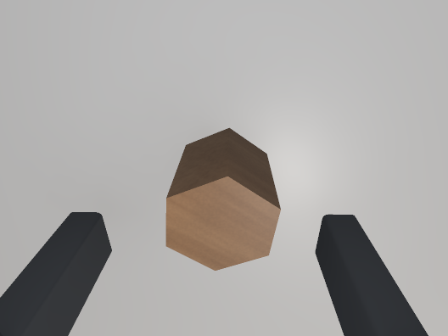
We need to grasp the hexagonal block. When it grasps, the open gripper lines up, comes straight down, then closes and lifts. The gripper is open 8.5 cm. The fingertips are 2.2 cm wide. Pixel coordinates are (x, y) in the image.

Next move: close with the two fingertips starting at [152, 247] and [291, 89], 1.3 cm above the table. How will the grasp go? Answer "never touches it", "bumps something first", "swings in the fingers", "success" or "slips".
success
